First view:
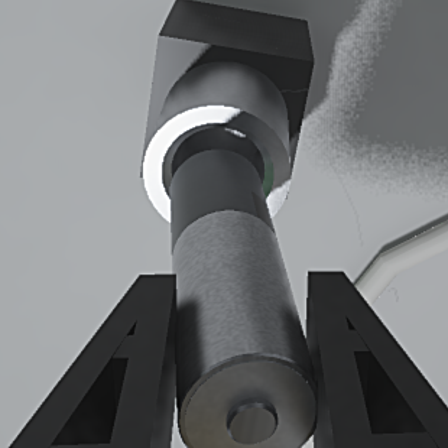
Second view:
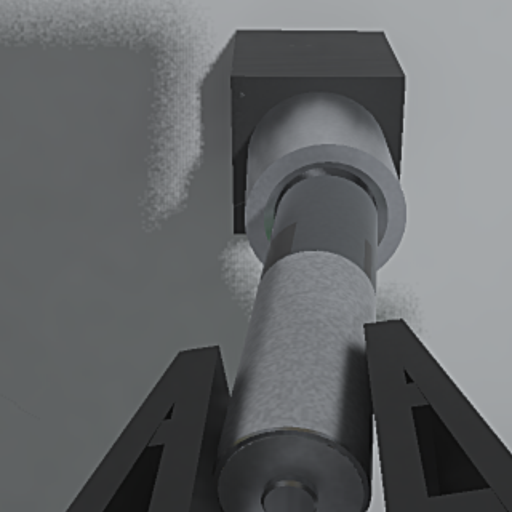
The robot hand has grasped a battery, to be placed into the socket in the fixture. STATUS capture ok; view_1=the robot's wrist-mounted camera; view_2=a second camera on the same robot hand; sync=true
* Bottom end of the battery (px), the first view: (215, 190)
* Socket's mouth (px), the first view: (217, 174)
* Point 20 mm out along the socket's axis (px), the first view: (208, 239)
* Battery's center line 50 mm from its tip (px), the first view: (251, 416)
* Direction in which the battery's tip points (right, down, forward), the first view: [-0.17, -0.34, 0.93]
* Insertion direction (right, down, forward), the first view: [-0.04, -0.35, 0.94]
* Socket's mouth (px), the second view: (326, 219)
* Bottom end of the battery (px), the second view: (327, 219)
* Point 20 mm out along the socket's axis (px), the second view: (336, 292)
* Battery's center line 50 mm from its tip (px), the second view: (290, 493)
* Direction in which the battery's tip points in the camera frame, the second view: [0.02, -0.40, 0.92]
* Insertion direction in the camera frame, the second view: [-0.11, -0.37, 0.92]
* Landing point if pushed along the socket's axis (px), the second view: (325, 210)
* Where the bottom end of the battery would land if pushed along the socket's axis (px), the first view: (217, 182)

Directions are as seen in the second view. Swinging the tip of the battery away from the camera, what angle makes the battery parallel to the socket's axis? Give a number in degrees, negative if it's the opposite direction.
1

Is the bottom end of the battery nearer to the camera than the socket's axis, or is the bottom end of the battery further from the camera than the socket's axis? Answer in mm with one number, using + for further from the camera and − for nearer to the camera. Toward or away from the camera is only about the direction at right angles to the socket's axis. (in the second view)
-1.4

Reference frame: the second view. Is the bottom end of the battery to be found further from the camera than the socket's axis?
No

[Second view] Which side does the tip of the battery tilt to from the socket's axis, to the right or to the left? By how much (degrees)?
Right, 8°

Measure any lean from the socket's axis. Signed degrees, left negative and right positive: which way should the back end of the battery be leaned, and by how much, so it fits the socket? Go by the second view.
+8°

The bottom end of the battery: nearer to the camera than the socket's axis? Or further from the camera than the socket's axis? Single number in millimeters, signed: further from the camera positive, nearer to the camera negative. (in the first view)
1.4

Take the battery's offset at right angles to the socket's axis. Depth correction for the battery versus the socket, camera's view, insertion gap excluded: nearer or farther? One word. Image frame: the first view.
nearer
